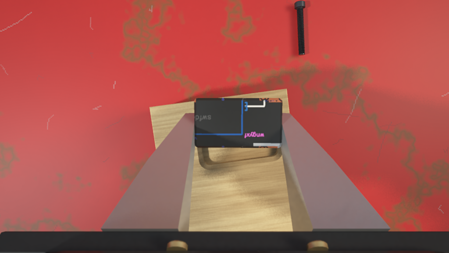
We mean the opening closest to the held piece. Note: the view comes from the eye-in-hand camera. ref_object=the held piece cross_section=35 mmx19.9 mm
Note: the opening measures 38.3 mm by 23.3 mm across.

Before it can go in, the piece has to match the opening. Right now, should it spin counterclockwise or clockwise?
counterclockwise

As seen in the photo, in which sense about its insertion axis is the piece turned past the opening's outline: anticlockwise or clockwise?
clockwise

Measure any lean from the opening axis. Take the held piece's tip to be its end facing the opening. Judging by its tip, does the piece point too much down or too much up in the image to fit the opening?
up

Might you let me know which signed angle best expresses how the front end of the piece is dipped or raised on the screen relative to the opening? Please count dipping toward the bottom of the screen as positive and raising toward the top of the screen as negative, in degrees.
-2°

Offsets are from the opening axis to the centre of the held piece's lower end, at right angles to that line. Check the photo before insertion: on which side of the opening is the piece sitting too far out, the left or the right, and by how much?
The left, 1.3 mm

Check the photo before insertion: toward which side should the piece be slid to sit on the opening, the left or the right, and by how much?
The right, 1.3 mm

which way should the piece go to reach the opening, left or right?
right

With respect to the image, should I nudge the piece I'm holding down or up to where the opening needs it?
down

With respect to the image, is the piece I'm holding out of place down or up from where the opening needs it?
up
